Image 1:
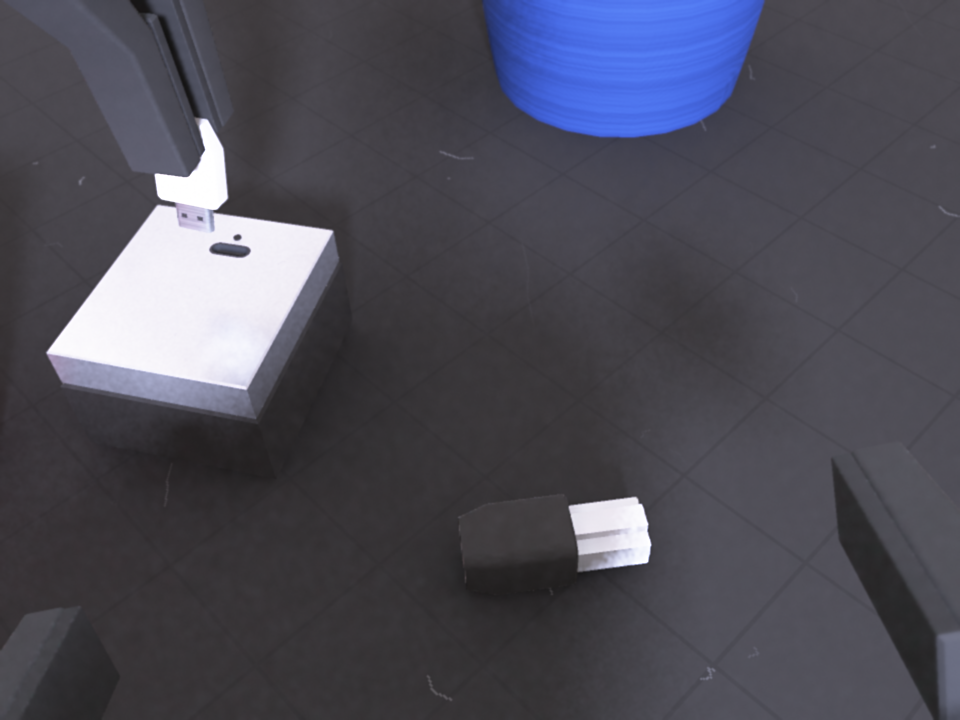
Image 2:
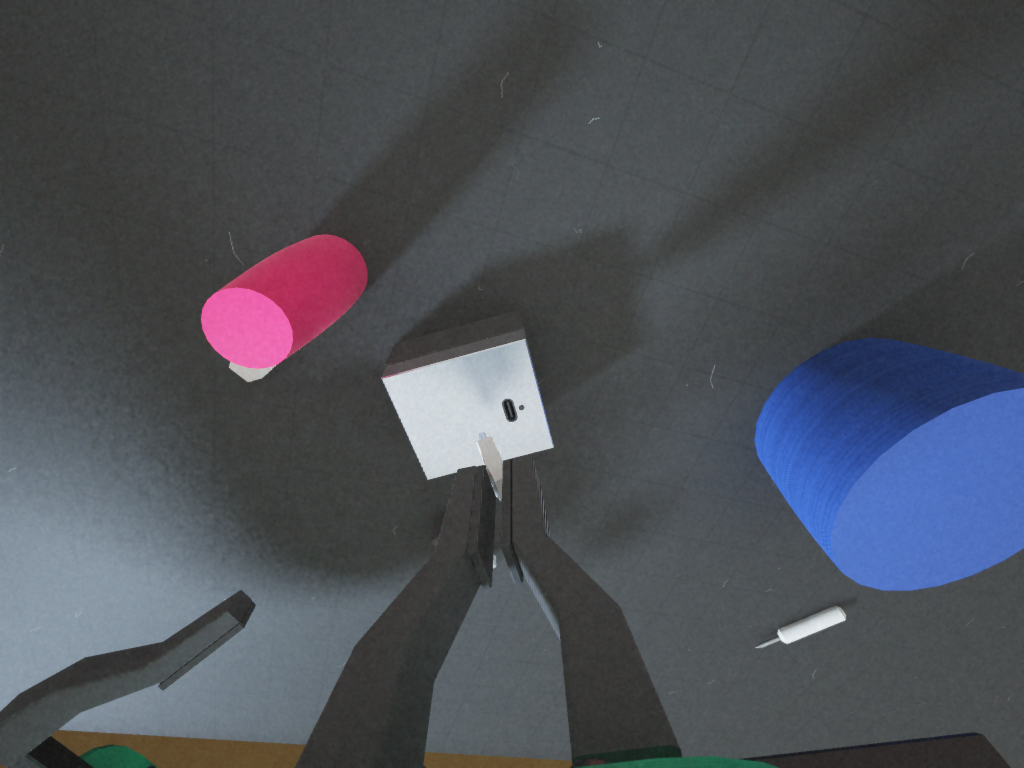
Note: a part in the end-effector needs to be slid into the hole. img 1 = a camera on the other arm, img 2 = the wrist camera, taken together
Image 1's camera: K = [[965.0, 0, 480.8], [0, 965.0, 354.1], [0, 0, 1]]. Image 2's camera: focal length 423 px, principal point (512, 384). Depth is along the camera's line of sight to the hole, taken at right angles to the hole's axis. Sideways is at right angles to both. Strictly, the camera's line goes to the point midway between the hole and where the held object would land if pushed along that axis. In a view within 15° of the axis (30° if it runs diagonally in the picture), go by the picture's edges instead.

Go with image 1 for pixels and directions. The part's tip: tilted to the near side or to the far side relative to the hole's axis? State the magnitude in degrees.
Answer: Near side, 7.8 degrees
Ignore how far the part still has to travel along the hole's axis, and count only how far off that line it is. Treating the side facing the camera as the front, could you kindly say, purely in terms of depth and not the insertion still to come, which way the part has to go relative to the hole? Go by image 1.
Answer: Toward the back
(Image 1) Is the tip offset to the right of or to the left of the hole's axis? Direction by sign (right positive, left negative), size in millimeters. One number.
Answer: -5.5
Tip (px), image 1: (196, 228)
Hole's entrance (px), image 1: (229, 250)
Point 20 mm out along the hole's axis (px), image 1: (209, 180)
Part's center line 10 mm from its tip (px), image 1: (191, 186)
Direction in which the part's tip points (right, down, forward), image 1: [-0.07, 0.80, 0.60]
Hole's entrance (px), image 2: (509, 410)
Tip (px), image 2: (484, 441)
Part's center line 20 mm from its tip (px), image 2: (499, 480)
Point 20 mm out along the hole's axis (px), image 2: (514, 442)
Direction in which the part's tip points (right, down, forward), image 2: [-0.28, -0.44, 0.85]
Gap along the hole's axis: 14.8 mm
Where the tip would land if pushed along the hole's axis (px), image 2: (483, 418)
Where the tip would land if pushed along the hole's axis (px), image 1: (213, 278)
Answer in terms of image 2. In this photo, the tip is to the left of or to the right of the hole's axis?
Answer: Left
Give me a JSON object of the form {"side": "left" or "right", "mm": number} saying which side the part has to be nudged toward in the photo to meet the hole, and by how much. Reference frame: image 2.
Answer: {"side": "right", "mm": 9.6}
